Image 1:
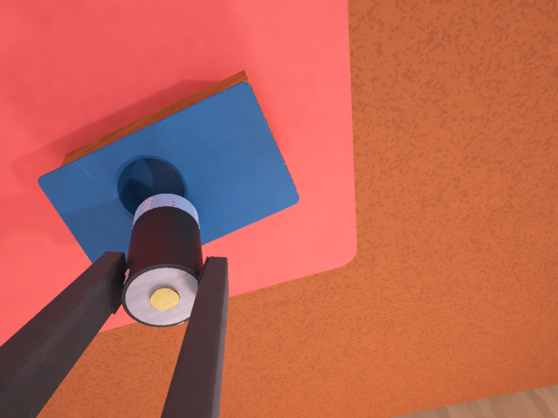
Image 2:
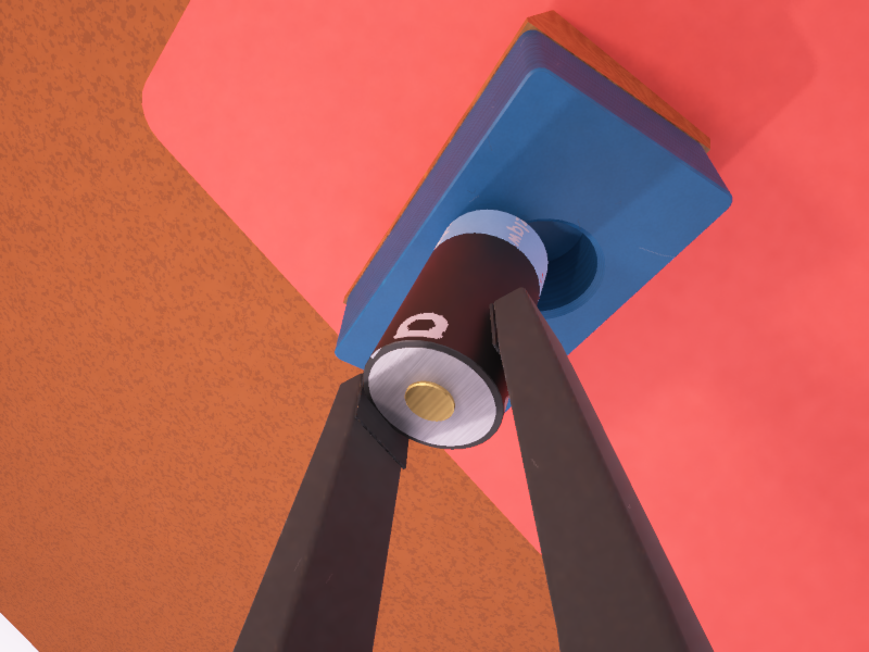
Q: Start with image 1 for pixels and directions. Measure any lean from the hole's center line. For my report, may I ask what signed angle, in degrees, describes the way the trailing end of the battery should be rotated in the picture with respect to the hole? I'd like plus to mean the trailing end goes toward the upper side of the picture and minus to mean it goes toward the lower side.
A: +11°

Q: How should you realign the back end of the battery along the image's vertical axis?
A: Tilt it up

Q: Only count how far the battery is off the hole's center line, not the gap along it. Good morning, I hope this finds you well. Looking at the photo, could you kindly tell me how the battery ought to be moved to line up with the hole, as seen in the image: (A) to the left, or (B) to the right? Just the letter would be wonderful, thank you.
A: A

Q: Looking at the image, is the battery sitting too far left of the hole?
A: No

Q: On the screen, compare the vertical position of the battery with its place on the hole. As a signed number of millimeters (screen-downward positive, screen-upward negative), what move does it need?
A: -15.2 mm

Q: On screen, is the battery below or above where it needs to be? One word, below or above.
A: below

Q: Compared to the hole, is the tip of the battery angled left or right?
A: Left.

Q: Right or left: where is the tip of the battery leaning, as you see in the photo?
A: left
